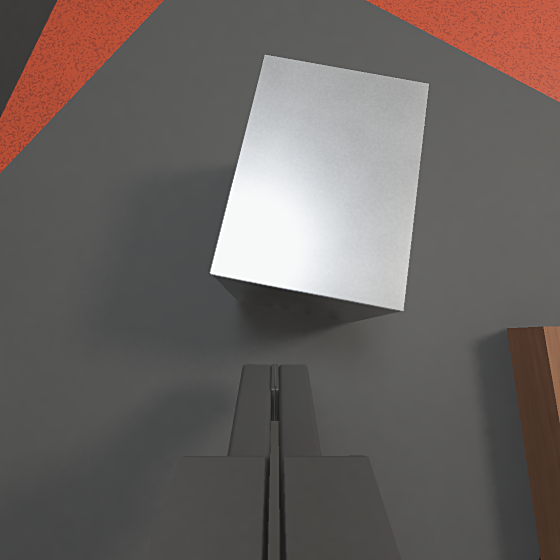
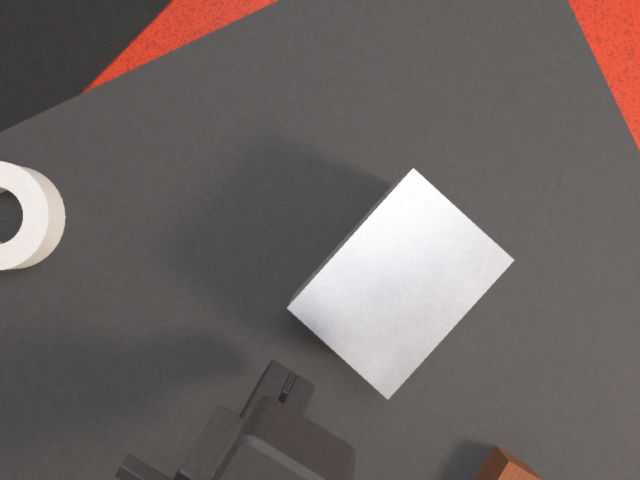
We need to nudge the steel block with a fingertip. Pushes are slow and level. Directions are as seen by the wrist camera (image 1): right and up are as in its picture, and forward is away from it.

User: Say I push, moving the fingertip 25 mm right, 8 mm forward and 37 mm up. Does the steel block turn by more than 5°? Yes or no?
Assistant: Yes
